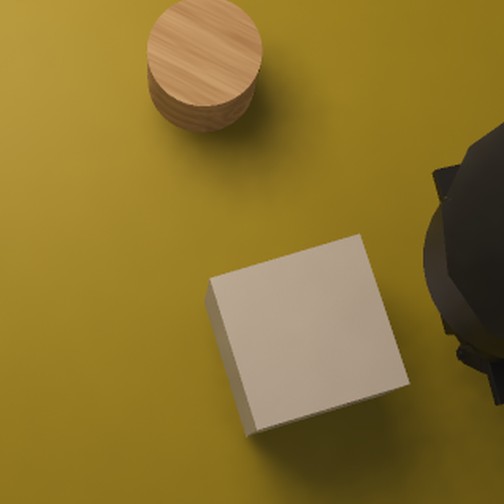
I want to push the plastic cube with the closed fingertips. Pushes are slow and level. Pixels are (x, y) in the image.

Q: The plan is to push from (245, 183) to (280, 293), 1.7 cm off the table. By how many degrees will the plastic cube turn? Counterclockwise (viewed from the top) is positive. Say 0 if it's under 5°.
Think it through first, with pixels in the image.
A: In the image, it goes mostly down.
The center of mass is at (300, 340). Projected to the push's height, it's at (296, 343).
The push's line passes through the center of mass.
Pushing down, through the center of mass, slides it with almost no turn.
Answer: 0
